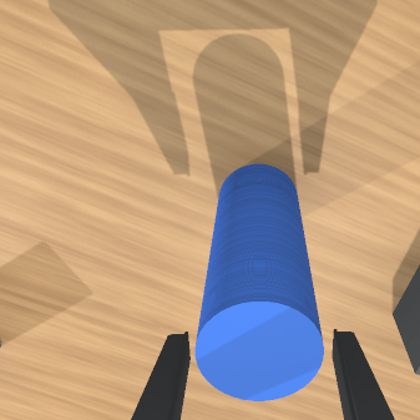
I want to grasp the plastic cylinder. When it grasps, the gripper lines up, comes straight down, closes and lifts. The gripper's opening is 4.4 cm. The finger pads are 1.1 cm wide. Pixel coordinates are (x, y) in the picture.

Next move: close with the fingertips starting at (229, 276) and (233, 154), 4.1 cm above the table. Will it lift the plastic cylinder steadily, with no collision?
No.
